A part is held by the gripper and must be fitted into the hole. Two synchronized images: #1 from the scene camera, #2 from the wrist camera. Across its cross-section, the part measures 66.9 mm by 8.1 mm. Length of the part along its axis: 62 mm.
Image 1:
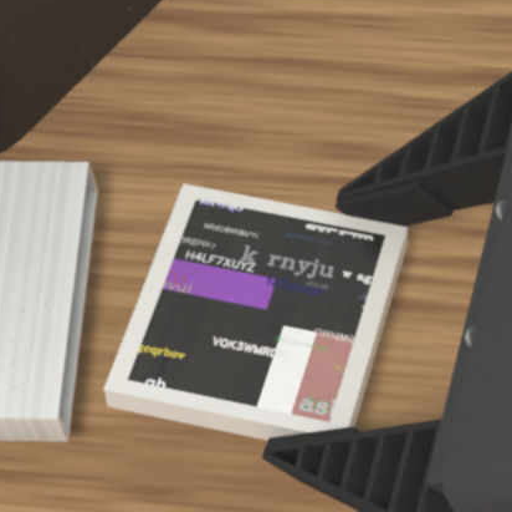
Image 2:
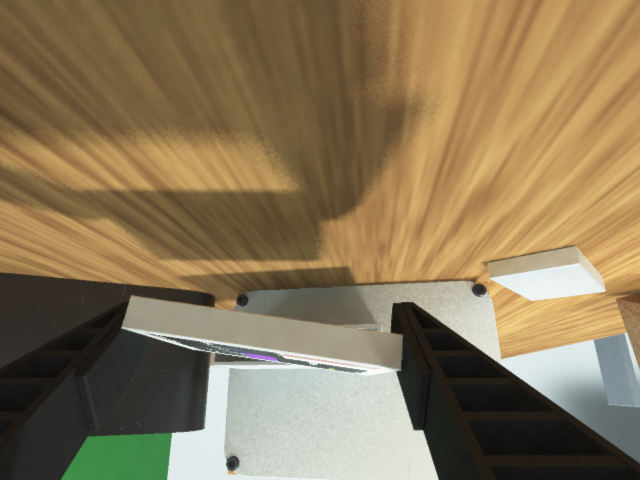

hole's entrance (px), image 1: (78, 298)
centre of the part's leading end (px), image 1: (145, 291)
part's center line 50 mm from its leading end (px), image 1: (331, 328)
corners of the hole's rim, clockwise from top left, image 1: (88, 168), (96, 192), (68, 435), (59, 415)
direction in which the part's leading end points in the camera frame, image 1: [-0.97, -0.19, 0.15]
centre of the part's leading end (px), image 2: (281, 351)
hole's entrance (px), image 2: (293, 345)
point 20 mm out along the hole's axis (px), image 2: (280, 340)
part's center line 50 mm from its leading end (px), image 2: (267, 337)
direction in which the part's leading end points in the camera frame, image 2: [0.00, 0.33, 0.94]
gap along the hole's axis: 18.4 mm
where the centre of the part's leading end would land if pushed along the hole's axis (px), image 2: (292, 355)
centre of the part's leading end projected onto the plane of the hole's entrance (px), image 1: (76, 290)

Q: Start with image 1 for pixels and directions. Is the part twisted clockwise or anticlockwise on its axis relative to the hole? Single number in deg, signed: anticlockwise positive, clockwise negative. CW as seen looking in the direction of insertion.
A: -8.2

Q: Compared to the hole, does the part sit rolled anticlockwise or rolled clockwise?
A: clockwise

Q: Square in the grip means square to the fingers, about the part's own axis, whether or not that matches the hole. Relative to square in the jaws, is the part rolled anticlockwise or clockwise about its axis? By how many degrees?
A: clockwise, 8.2°

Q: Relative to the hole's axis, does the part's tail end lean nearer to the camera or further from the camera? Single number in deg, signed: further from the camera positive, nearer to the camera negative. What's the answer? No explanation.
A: -5.6

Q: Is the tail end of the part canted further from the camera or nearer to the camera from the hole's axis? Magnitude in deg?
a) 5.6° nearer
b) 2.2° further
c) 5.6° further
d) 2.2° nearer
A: a

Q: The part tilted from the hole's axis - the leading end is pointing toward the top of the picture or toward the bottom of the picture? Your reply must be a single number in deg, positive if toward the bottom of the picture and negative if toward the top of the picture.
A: -10.3

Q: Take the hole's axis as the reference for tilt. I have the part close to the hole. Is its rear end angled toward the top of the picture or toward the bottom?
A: Bottom

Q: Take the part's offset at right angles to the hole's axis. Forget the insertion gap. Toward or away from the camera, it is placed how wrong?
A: Too much toward the camera

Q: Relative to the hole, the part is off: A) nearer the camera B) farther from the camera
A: A

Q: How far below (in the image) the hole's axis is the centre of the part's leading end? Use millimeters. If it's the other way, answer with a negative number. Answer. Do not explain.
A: -2.1

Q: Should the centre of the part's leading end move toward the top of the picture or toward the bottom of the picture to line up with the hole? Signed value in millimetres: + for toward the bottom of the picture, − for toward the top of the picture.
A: 2.1
